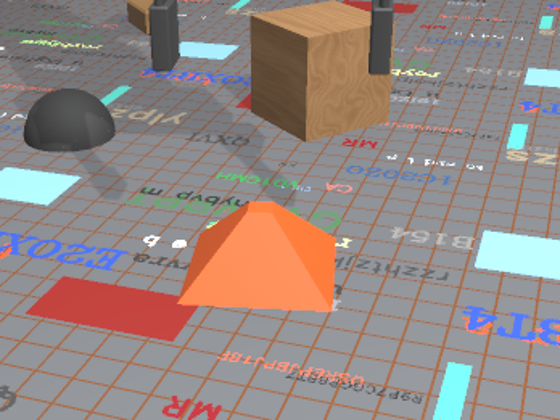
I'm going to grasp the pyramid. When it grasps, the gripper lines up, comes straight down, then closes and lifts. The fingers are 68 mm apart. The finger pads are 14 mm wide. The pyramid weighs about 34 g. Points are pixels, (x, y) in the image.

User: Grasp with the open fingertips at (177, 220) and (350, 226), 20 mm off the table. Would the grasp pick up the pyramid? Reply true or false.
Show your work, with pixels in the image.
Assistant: Way in: clear.
The fingers overlap it by 7 mm from their tips.
They meet a corner or a slope.
That's too steep for friction to hold.
Answer: false
